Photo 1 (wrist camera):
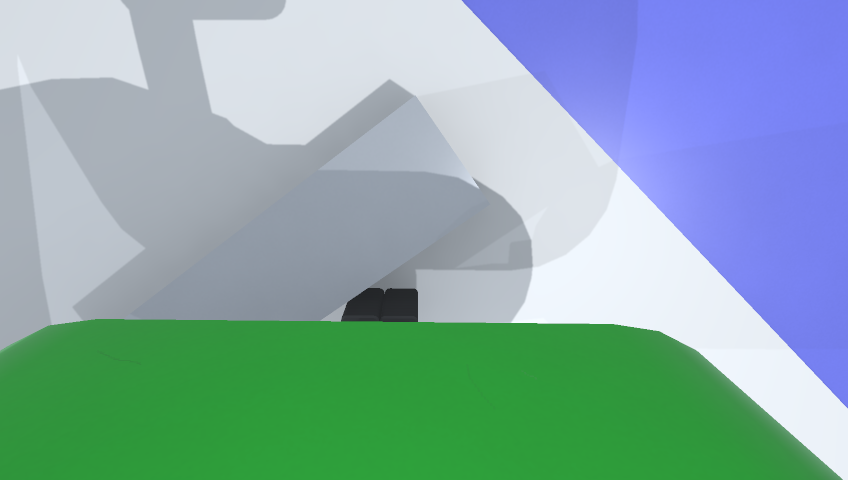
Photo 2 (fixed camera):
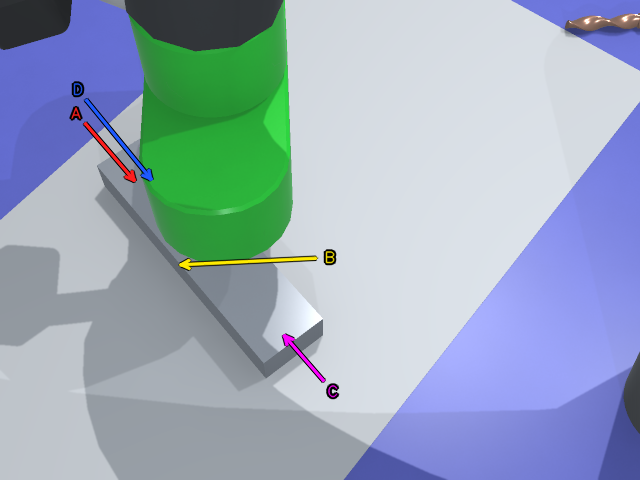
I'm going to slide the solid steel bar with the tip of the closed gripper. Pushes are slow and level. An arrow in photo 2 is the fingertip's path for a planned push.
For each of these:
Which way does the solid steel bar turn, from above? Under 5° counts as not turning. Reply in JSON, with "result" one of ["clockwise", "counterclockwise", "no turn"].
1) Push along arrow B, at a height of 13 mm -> {"result": "clockwise"}
